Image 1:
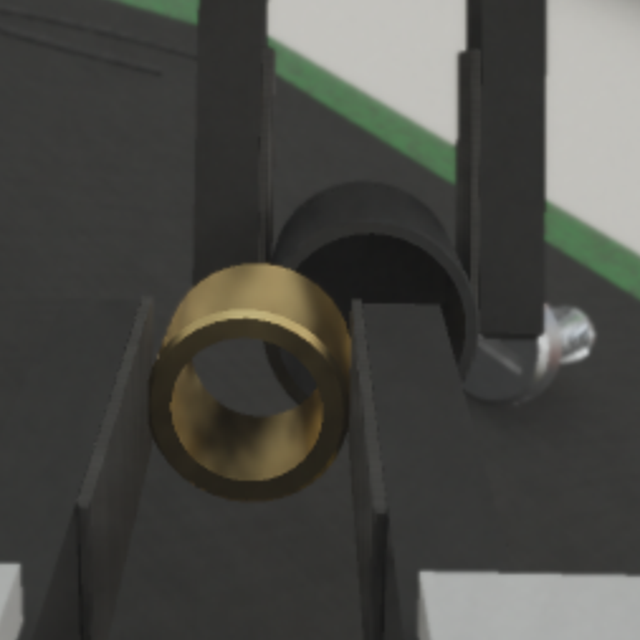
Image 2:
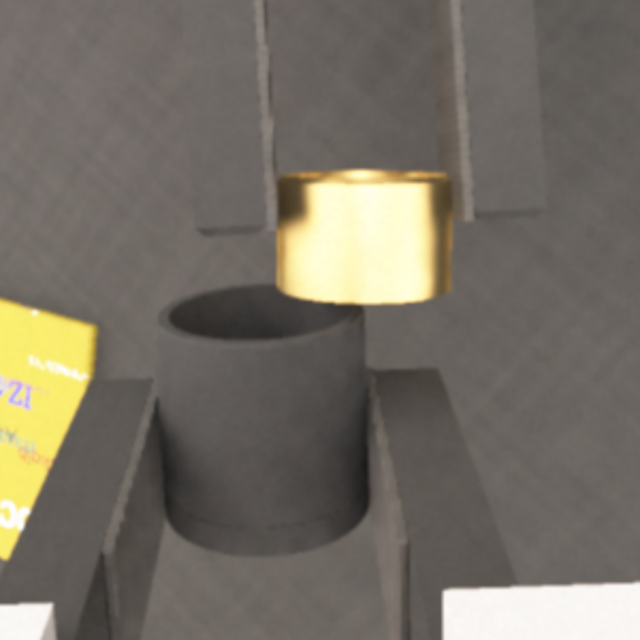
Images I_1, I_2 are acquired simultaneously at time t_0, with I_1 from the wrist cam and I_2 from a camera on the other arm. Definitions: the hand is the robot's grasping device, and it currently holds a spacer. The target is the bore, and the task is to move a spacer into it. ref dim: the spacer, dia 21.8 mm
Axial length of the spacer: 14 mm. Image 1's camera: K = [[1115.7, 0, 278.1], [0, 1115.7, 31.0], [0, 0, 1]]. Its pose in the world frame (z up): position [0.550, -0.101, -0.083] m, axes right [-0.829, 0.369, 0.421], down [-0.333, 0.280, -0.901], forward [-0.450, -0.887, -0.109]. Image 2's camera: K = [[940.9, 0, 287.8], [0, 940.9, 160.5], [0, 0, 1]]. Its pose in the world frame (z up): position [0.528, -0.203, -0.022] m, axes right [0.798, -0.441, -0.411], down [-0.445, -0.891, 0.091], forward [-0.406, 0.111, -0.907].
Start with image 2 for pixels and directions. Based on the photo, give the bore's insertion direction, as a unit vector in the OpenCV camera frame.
[0.04, 0.99, 0.14]

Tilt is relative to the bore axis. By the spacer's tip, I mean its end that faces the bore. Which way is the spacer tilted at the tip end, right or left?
Left

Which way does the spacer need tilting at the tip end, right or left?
Right

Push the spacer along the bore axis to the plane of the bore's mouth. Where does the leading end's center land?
(364, 300)

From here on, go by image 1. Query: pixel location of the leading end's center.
(258, 352)

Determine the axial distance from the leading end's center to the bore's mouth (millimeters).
2 mm

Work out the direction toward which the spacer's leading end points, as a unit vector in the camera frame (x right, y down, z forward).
[0.07, -0.15, 0.99]

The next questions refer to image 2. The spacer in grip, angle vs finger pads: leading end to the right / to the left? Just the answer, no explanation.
left

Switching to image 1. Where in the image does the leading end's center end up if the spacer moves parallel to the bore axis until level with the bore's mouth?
(259, 347)

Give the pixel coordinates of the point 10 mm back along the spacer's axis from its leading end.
(250, 391)

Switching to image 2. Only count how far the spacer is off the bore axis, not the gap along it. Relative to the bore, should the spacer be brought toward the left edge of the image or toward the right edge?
It should be brought toward the left edge.

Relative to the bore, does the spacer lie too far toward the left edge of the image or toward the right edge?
It lies too far toward the right edge.

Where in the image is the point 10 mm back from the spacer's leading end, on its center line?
(363, 207)

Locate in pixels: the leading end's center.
(364, 286)

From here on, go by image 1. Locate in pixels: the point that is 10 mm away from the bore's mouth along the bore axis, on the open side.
(374, 355)

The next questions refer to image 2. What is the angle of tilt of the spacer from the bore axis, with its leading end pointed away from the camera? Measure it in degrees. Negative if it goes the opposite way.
-6

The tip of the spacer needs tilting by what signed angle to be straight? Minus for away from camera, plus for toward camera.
-6°

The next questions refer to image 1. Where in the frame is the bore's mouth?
(370, 327)

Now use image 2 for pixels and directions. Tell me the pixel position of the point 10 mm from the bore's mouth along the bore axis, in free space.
(256, 231)

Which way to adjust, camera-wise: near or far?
Near.

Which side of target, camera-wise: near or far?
Far.

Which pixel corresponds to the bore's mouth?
(259, 310)

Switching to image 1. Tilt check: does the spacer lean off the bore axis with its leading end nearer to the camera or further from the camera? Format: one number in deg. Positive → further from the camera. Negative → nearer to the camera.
-6

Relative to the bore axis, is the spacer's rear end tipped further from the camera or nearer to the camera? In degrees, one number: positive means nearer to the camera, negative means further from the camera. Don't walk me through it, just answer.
-6

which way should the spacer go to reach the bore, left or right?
right

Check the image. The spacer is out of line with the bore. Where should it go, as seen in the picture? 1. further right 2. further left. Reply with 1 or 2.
1
